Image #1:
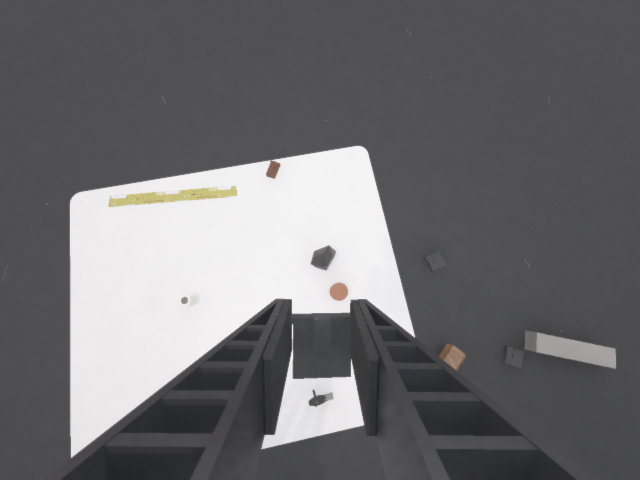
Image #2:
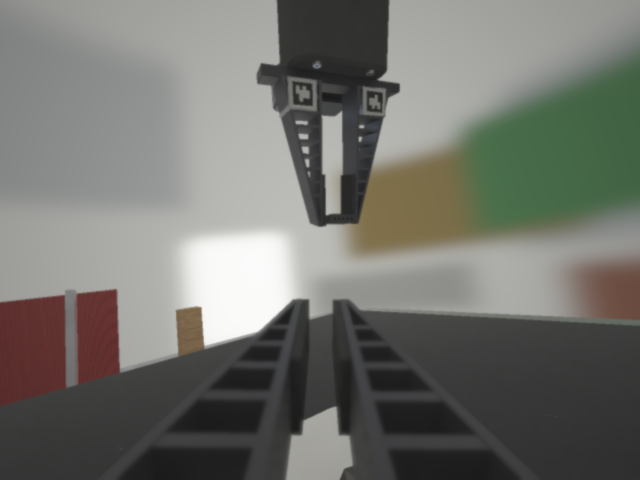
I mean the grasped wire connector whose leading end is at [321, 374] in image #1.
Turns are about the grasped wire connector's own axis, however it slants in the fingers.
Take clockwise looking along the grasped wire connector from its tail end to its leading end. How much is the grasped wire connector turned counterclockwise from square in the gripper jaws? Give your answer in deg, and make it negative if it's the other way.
4
